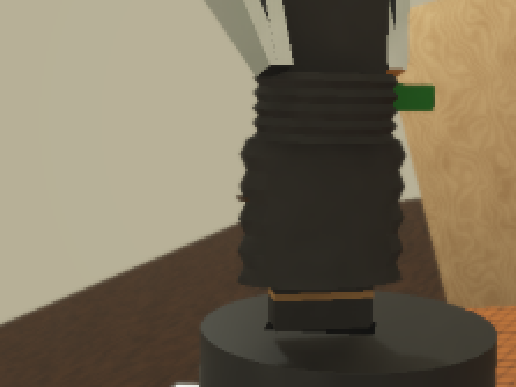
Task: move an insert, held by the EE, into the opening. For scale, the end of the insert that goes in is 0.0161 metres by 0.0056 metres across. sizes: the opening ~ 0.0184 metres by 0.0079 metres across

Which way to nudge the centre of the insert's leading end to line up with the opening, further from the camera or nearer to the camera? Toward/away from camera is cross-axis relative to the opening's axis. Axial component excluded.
Further
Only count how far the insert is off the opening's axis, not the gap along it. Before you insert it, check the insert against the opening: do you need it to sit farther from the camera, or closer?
Farther
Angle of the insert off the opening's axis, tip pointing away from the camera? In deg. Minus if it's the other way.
0.0
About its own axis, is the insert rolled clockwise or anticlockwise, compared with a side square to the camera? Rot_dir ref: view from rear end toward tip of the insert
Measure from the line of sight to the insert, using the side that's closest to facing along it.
Anticlockwise
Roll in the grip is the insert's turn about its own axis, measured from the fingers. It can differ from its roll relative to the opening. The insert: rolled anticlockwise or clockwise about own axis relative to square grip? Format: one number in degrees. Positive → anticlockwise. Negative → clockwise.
-23.9
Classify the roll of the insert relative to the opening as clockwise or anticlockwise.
Anticlockwise
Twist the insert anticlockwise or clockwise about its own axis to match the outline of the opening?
Clockwise
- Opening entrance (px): (320, 326)
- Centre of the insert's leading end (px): (319, 325)
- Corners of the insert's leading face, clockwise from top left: (270, 322), (360, 318), (369, 327), (276, 332)
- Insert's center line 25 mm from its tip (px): (324, 172)
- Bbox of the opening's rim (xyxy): [263, 317, 376, 335]
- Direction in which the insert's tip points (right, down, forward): [-0.03, 1.00, 0.06]
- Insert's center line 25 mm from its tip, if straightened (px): (324, 172)
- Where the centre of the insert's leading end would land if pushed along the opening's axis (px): (319, 336)
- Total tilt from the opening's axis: 0.0°
